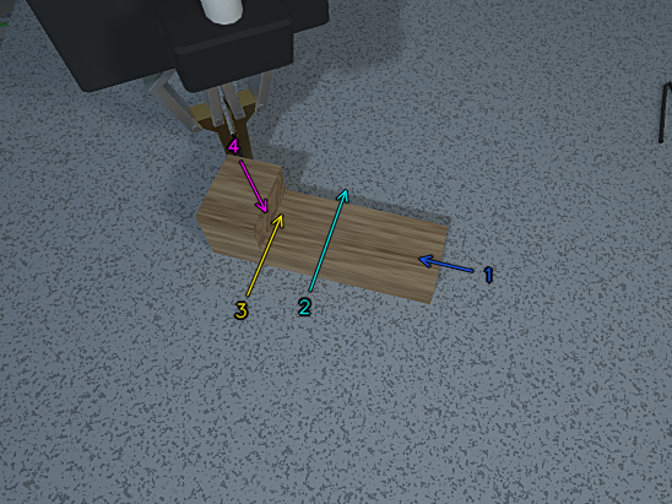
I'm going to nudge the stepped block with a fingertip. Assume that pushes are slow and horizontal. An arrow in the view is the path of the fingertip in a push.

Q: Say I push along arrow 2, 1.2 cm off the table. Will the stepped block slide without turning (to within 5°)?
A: No

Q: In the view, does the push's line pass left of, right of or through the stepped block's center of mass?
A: Right of it

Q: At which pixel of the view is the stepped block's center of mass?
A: [309, 230]
